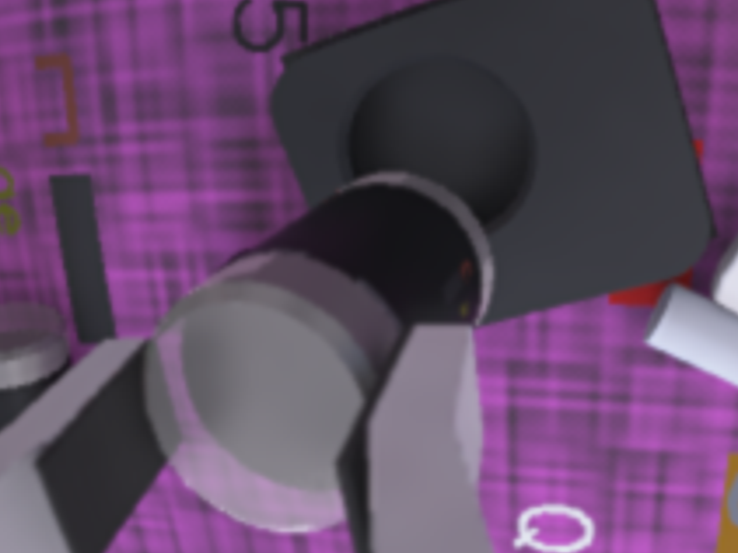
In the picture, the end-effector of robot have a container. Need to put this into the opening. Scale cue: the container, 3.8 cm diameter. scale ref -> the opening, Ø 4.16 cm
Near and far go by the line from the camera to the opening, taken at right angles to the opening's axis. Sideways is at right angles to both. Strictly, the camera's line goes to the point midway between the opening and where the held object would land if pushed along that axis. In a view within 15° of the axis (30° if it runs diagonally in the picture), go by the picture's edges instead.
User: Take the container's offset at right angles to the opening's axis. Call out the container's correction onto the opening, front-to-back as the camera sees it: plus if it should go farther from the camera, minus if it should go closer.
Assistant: -11.5 mm
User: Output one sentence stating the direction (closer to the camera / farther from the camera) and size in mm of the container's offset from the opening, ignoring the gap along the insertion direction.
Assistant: The container is 11.5 mm farther from the camera.
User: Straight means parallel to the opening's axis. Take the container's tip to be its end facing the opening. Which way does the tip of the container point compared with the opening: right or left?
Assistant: Right
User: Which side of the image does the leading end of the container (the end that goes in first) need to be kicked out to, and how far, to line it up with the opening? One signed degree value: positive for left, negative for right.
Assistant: 7°
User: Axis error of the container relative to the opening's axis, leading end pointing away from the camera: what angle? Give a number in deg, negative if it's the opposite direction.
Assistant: 3
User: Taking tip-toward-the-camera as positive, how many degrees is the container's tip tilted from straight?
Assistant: -3 degrees
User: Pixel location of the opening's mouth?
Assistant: (435, 153)
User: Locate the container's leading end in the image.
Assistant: (401, 265)
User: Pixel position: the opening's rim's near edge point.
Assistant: (483, 77)
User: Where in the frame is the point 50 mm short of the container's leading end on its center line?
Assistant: (301, 369)
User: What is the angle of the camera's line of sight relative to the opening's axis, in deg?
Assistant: 21 degrees
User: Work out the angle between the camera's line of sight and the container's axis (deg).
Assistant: 25 degrees
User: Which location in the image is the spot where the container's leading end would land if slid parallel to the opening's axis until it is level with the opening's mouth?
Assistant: (432, 208)
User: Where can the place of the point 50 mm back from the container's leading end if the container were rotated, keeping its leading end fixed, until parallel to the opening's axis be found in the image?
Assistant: (328, 402)
